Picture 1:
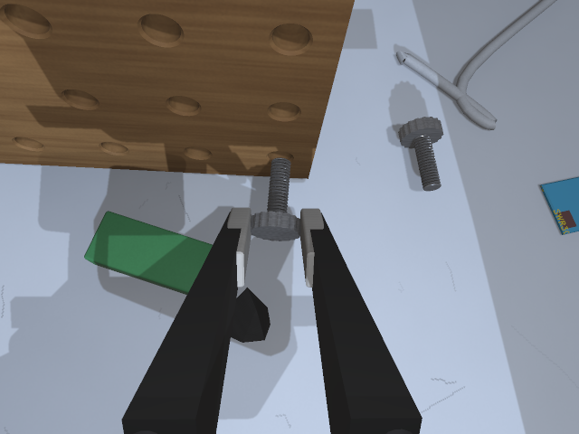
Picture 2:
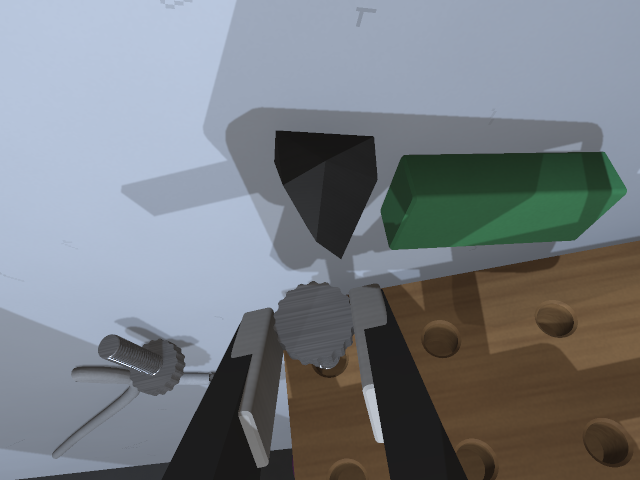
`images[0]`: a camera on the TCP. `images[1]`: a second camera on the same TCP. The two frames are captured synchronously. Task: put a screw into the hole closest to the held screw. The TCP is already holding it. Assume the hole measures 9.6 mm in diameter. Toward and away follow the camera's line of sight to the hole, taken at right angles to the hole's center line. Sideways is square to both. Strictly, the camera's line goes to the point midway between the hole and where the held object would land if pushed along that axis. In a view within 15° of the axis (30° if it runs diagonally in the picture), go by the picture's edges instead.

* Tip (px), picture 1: (281, 162)
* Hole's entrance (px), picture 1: (279, 157)
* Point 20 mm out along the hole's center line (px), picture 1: (278, 204)
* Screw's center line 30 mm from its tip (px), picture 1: (275, 233)
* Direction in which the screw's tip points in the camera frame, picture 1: [0.07, -0.94, 0.33]
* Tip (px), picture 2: (326, 356)
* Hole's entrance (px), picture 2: (329, 358)
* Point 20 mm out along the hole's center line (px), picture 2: (318, 336)
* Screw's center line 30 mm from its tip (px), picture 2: (313, 318)
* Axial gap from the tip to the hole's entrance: 1.7 mm
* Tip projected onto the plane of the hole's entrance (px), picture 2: (327, 357)
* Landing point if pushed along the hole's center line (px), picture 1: (281, 158)

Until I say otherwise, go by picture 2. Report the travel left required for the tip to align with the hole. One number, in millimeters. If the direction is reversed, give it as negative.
-0.5

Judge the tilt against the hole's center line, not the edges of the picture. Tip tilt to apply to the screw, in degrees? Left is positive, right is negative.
-2°

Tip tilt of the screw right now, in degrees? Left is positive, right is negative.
+2°

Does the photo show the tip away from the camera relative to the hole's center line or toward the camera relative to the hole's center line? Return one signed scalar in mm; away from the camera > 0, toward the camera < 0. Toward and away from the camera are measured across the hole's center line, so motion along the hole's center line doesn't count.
+0.4
